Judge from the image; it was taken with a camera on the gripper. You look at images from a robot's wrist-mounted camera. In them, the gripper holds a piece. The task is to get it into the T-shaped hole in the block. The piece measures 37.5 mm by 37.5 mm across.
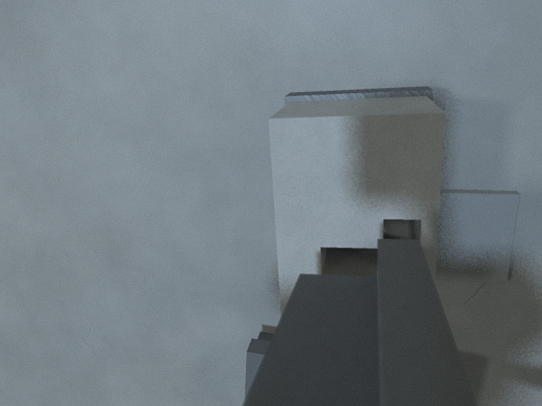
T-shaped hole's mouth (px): (369, 263)
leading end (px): (357, 293)
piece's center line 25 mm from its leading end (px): (354, 329)
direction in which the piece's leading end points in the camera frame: [0.21, -0.20, 0.96]
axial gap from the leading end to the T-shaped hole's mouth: 38 mm
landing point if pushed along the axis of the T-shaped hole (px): (359, 245)

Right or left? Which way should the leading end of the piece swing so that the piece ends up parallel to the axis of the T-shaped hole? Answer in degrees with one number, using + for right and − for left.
-1

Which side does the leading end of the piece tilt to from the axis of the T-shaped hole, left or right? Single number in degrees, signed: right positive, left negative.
+1

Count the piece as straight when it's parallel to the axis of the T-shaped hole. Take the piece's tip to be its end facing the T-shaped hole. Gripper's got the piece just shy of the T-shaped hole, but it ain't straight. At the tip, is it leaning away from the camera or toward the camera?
Away

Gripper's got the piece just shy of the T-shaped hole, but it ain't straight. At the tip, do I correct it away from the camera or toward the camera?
Toward

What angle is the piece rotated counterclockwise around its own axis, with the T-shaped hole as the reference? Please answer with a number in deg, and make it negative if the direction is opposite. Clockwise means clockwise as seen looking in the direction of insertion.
0

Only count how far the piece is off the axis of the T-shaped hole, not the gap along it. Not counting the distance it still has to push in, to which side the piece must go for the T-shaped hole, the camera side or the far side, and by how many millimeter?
To the far side, 8 mm.

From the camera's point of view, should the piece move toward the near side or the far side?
Toward the far side.
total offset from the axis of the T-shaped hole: 9 mm
